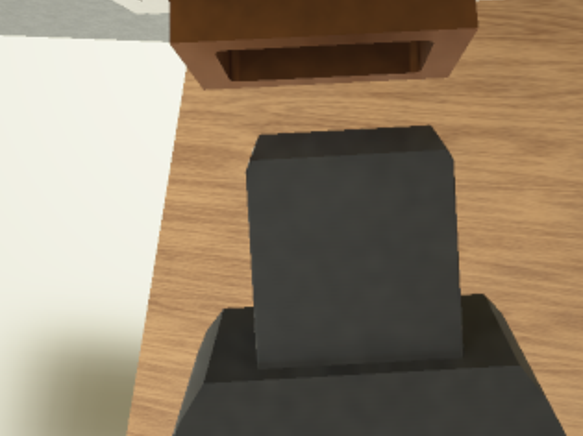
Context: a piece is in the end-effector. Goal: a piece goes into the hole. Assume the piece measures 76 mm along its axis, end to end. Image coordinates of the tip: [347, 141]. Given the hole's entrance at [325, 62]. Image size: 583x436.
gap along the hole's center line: 10 mm
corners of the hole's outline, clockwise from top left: [213, 50], [435, 39], [420, 72], [230, 82]
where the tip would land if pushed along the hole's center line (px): [342, 58]
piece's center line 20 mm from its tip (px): [356, 314]

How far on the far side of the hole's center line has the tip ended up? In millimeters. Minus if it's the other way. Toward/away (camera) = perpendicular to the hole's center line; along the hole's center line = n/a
-2

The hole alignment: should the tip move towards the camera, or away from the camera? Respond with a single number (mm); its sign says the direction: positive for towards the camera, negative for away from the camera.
-2

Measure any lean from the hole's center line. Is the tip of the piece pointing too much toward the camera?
Yes

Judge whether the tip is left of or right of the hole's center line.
right
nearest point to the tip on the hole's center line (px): [329, 144]
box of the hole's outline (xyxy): [213, 39, 435, 82]
